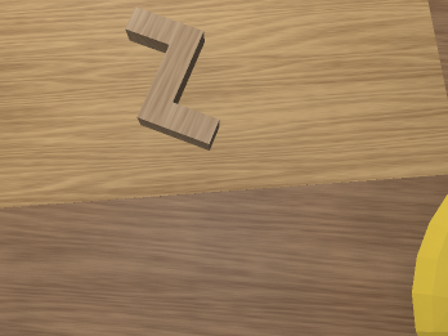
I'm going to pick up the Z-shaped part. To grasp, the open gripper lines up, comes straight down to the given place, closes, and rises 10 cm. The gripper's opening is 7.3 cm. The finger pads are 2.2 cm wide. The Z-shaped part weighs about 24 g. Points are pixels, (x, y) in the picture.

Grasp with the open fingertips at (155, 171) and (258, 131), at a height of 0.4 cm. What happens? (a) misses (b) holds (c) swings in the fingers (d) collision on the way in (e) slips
e
